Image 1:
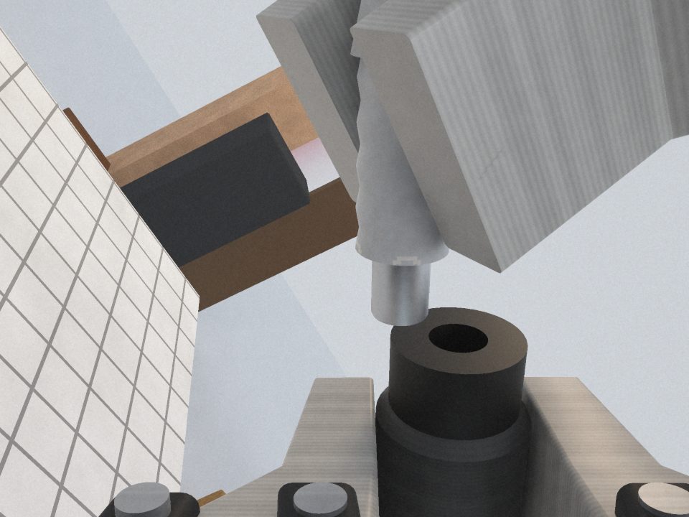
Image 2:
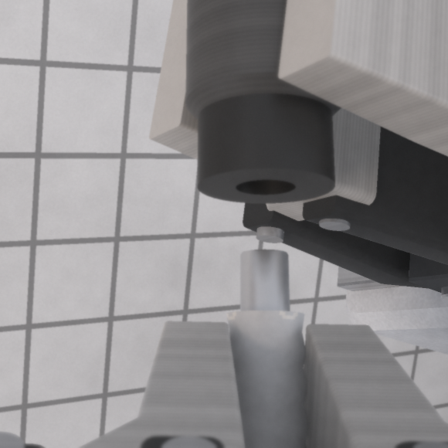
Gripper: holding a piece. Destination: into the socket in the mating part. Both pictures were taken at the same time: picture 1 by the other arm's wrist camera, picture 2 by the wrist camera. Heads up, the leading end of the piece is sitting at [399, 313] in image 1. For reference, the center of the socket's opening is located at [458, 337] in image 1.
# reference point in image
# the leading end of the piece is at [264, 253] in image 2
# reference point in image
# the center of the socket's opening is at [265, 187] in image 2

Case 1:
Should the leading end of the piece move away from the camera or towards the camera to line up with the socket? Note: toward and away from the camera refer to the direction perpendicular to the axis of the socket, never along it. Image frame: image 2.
Towards
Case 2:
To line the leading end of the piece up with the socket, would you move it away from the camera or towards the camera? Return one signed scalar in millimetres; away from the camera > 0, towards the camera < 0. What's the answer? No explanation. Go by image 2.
-9
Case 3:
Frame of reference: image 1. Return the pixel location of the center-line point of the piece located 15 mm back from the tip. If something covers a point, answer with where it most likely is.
[404, 175]
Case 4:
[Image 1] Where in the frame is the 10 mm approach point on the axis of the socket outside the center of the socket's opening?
[464, 258]
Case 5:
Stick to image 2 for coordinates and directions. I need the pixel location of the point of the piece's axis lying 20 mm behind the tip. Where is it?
[267, 422]
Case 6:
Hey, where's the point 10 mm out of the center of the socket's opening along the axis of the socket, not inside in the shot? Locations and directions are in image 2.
[266, 274]
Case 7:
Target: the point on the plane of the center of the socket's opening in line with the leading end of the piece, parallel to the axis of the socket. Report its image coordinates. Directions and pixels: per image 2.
[263, 206]
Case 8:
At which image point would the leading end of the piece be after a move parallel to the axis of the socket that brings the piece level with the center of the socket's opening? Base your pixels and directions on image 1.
[397, 362]
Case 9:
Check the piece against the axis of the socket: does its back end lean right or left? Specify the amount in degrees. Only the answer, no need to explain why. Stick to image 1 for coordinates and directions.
Right, 0.1 degrees
